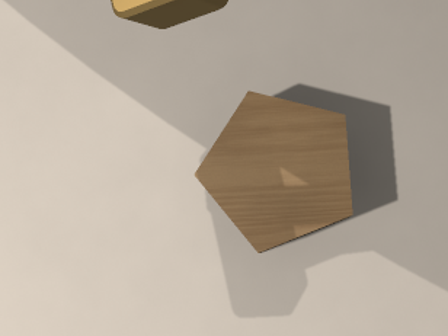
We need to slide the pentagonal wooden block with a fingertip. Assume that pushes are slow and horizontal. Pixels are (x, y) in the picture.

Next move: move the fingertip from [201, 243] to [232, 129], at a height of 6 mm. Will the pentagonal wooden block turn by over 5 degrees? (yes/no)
yes
